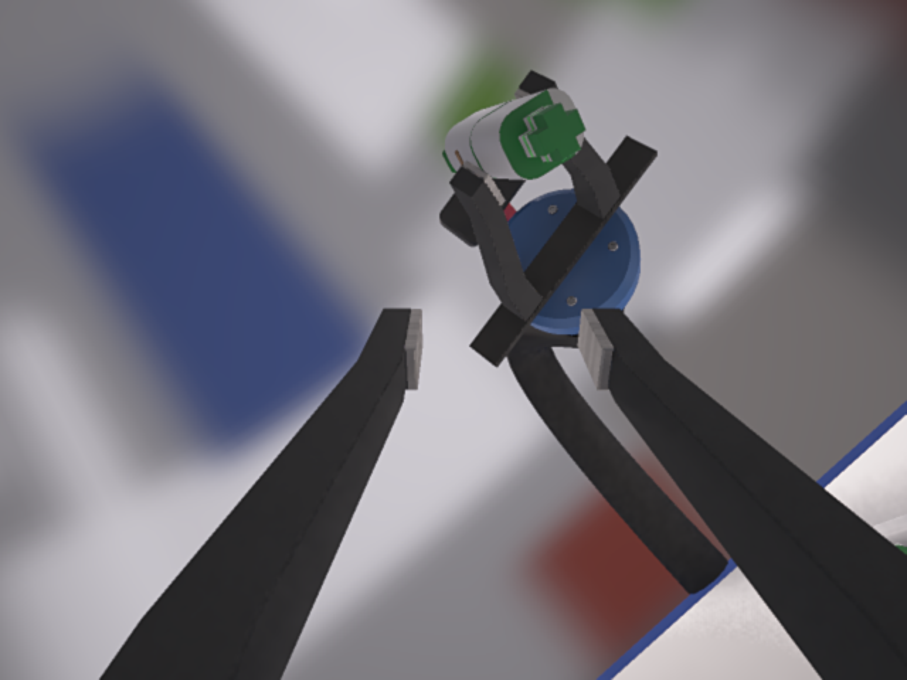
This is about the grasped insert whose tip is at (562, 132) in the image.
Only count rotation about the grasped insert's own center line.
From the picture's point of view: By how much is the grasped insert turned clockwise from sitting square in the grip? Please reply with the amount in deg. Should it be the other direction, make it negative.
22

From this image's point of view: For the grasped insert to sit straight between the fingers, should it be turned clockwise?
No
